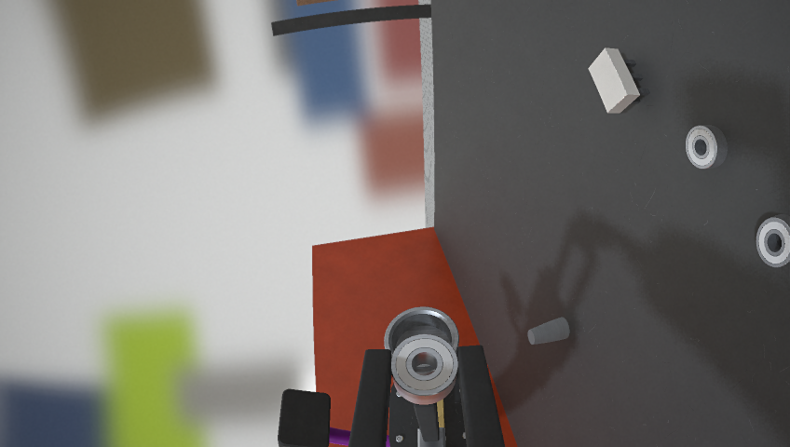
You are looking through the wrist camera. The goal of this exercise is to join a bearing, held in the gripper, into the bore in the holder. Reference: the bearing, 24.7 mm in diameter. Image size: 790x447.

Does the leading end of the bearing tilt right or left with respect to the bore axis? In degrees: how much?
3 degrees left
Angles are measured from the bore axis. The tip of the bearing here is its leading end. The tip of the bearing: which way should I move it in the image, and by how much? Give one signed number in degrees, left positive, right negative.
-3°
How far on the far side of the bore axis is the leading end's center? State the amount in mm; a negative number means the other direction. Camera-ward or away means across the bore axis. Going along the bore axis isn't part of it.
-17.3
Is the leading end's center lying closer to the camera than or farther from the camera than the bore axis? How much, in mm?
17.3 mm closer
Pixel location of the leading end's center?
(424, 374)
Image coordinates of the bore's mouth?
(421, 338)
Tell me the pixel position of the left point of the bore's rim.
(391, 342)
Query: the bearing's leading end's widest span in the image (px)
63
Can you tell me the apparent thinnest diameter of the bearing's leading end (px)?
57
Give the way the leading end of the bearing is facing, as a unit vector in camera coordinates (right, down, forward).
[0.08, 0.68, 0.72]
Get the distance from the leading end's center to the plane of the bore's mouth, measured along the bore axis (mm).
1.7
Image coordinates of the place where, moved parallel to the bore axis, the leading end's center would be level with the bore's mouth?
(424, 376)
